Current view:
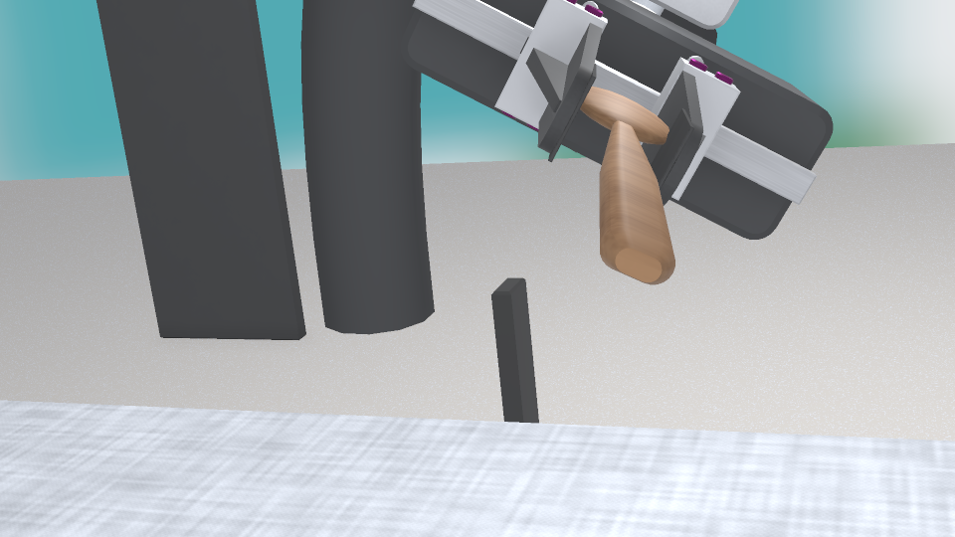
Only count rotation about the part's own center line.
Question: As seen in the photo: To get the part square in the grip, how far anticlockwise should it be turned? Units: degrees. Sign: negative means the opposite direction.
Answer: -3

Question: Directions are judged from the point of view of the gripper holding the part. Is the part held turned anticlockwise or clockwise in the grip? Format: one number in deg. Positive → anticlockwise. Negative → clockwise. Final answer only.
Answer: -3

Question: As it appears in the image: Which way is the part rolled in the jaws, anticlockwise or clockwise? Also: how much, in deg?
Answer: 3 deg anticlockwise
